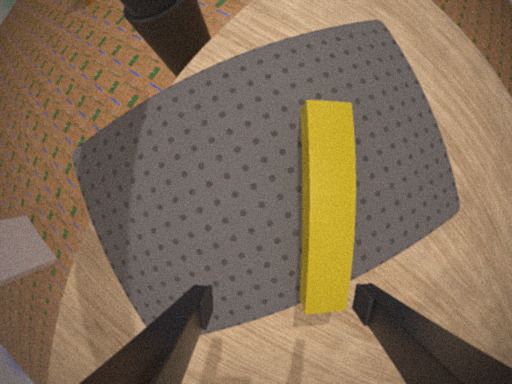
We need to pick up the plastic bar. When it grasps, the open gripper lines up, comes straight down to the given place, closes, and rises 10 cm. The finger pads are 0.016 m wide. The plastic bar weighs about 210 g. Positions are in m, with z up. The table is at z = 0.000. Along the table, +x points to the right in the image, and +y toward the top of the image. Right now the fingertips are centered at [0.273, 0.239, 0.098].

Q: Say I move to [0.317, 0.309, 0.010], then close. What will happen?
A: It's held firmly, and lifts cleanly.

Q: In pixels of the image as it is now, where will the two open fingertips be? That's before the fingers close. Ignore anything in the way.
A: [282, 172] and [364, 175]
